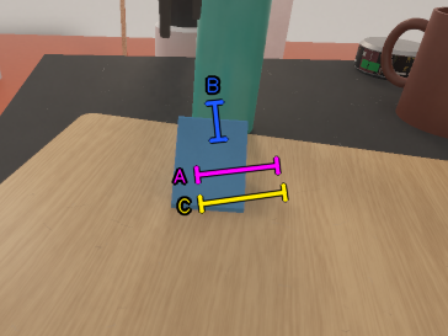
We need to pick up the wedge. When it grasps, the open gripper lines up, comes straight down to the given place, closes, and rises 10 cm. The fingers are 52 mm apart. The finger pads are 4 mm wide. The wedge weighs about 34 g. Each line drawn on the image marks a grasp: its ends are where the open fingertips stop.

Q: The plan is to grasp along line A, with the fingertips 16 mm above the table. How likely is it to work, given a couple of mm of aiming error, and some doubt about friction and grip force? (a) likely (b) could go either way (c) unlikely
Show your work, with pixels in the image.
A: Open fingertips: (197, 174) and (277, 165)
Way in: a finger hits the wedge at (196, 173).
Answer: c
